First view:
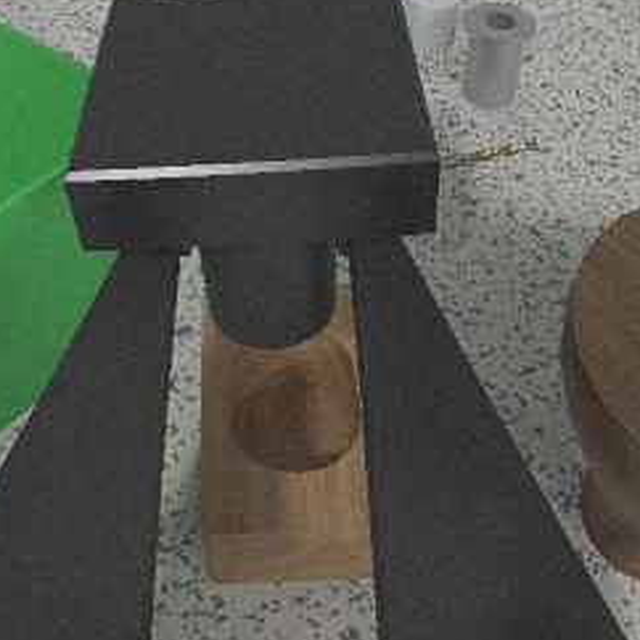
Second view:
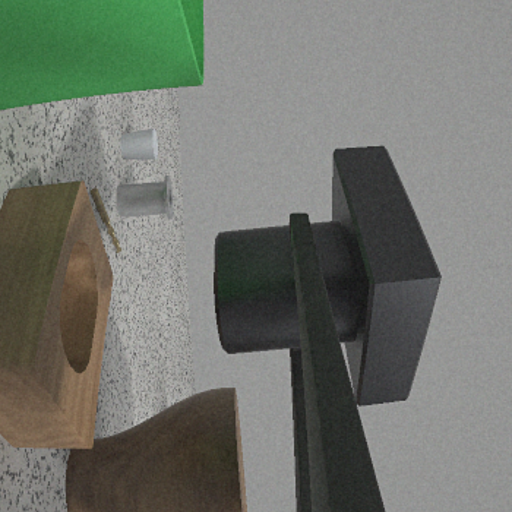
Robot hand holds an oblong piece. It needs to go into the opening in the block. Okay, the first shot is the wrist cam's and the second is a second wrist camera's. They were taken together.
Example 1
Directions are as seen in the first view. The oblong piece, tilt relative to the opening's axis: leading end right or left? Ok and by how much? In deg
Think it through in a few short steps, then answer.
Leading end at [272, 277]
50 mm back along its center line: [251, 70]
If it were straight, that would be at [274, 65]
The difference has a component of 22.0 px left
At about 6.11 px/mm, that's 22.0 / 6.11 = 3.6 mm
Its back end leans asin(3.6 / 50) = 4° that way, so its leading end points right
So: Right, 4°
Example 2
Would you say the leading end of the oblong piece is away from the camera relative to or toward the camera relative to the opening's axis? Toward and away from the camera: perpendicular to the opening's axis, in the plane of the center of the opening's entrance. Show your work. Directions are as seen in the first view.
The first view: leading end at [272, 277], opening at [293, 394]
The second view: leading end at [220, 291], opening at [80, 304]
Let g be the gap along the axis, d the offset away from the first view's camera, and s the offset to the right in the first view
s ≈ -5.0 mm
In the first view it looks 23.2 mm out along the axis: 0.59 g + 0.81 d + 0.02 s = 23.2
In the second view it looks 39.3 mm out along the axis: 0.95 g + 0.22 d + 0.23 s = 39.3
Solving: g = 43.2 mm, d = -2.7 mm
So: Toward
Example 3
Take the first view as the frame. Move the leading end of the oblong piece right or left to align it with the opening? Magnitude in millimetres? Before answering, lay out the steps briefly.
Leading end at [272, 277], opening at [293, 394]
Gap along the axis ≈ 43.3 mm
Pushed straight in, it lands at [272, 404]
Its miss has a component of 21.4 px left
Scale that way ≈ 4.31 px/mm
Offset = 21.4 / 4.31 = 5.0 mm
So: Right, 5.0 mm
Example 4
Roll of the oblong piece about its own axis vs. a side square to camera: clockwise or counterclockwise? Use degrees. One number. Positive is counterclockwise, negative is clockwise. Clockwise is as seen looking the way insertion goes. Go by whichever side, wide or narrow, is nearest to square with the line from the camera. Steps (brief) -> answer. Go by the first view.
Across its leading end, its midline runs from [216, 280] to [329, 274]
Square to the camera, that would run from [216, 283] to [329, 271]
So it's rolled about 4° clockwise
So: -4
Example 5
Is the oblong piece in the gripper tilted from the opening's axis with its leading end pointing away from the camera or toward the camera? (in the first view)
Away
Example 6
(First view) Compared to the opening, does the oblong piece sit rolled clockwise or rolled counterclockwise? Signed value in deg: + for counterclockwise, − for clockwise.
-2
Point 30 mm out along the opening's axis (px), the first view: [296, 311]
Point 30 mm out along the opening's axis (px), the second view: [176, 298]
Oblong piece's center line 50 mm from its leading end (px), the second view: [393, 274]
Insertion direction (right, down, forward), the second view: [-1.00, 0.06, -0.07]
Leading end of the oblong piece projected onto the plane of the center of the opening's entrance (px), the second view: [74, 300]
